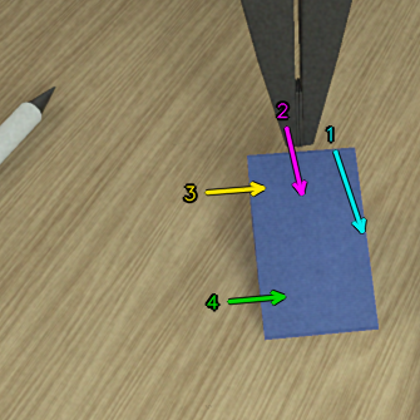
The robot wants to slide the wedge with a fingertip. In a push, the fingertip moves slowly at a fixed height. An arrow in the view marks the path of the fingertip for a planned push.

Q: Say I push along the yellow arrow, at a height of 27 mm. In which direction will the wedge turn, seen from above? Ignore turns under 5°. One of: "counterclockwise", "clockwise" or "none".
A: clockwise
